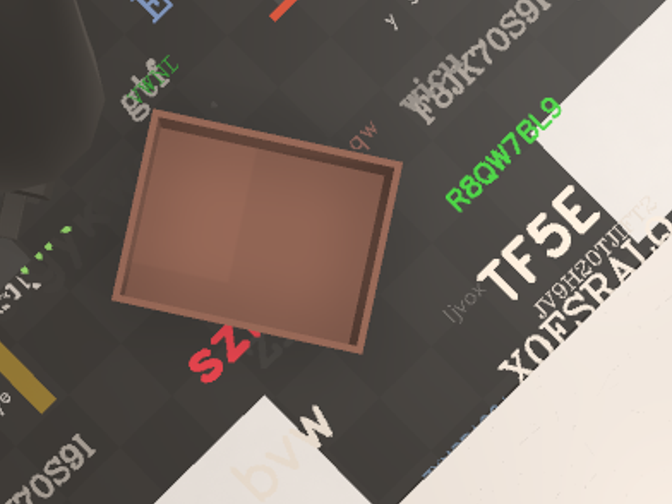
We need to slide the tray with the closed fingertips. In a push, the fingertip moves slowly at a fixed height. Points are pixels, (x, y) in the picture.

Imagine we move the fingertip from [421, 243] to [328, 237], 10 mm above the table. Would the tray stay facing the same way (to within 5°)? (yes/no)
yes
